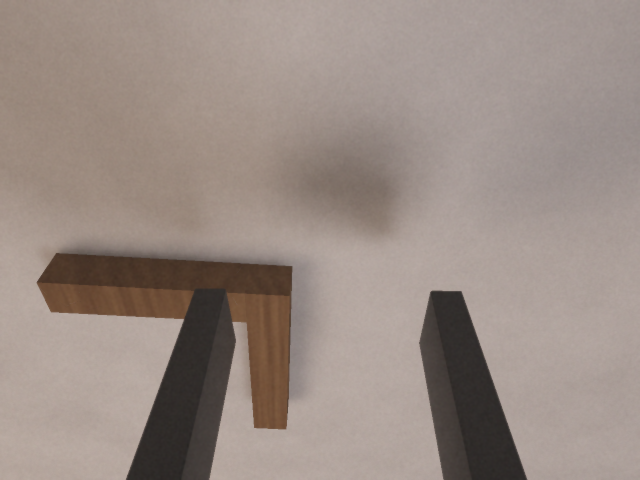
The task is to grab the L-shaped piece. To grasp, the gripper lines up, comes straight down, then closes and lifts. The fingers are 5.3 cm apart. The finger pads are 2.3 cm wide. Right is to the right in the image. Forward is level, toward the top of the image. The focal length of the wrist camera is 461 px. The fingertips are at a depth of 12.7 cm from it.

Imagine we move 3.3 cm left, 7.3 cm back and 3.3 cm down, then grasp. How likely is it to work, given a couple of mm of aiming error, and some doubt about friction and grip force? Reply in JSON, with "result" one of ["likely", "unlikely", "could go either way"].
{"result": "likely"}
